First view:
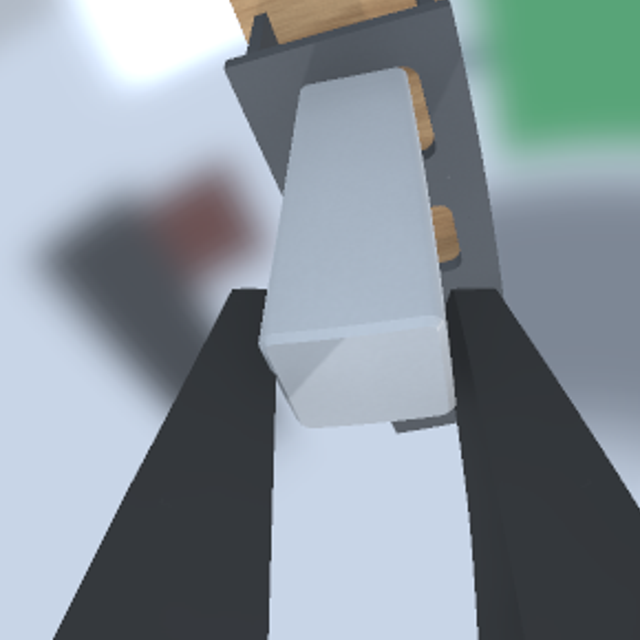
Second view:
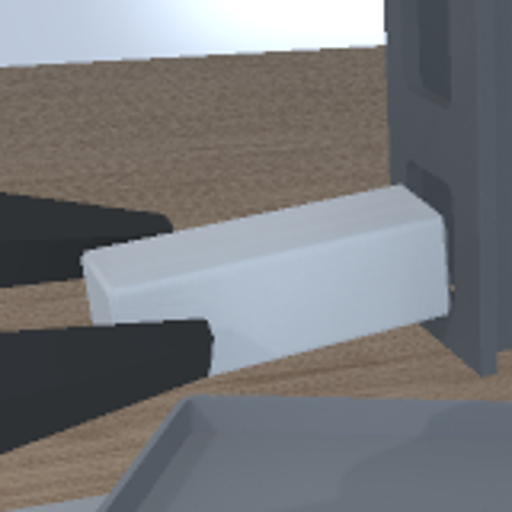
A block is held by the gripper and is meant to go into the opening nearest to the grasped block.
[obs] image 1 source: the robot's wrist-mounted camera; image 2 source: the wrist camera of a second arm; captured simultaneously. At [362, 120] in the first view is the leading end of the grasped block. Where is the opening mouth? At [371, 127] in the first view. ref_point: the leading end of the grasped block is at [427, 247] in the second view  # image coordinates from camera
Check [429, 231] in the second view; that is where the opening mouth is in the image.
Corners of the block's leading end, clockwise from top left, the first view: [303, 87], [401, 68], [417, 151], [326, 167]
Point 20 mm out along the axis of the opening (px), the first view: [378, 193]
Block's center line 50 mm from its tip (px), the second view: [165, 309]
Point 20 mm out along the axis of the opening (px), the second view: [329, 245]
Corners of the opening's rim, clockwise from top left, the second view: [405, 156], [453, 187], [455, 308], [408, 271]
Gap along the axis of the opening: 1 mm
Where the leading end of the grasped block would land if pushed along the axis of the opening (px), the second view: [432, 247]
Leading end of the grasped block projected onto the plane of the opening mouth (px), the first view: [361, 117]

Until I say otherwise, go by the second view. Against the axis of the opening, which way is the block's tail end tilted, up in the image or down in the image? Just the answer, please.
Down

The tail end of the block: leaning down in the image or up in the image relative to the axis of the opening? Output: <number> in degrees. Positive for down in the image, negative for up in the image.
5

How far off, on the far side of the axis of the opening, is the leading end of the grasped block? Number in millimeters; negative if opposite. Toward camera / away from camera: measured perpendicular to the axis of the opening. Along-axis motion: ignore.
0

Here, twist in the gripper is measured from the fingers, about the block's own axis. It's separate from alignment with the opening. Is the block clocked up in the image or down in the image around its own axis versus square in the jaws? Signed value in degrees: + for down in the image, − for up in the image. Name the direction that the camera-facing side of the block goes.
-17

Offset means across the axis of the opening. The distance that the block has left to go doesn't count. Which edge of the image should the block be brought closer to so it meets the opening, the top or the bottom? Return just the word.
top
